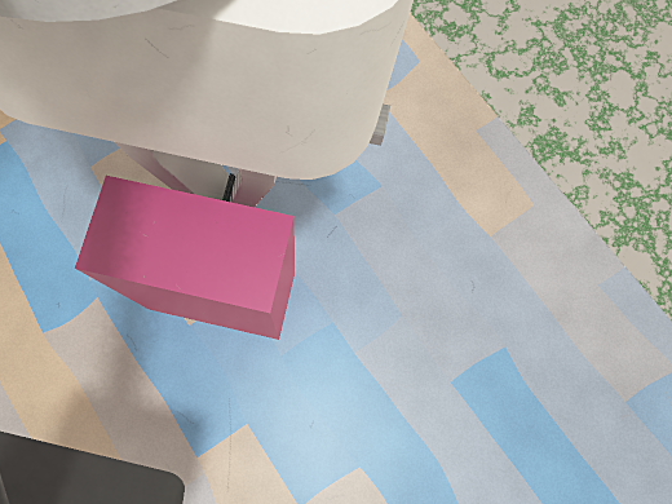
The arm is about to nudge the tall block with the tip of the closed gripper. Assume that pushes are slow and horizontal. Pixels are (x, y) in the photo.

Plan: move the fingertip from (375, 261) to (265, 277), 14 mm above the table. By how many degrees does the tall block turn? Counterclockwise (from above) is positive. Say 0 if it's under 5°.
0
